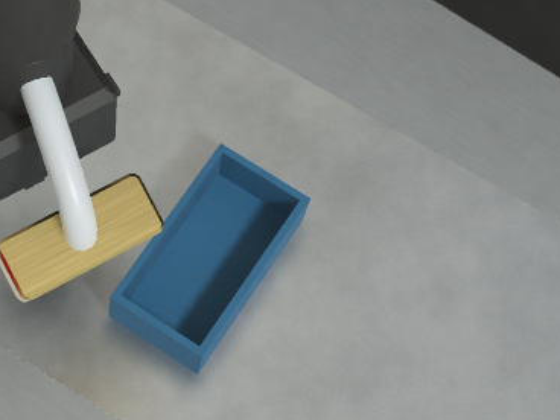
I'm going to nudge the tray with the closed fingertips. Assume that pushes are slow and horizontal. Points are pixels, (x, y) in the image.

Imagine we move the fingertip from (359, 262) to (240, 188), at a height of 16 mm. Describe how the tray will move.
It slides, and turns counterclockwise by about 35° (seen from above).
